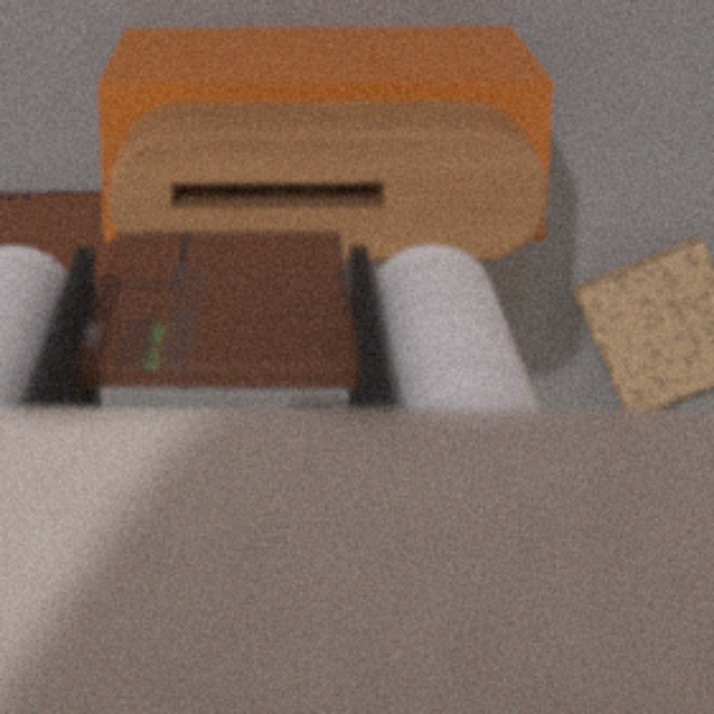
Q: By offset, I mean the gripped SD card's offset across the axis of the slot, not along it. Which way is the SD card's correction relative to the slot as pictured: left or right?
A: Right
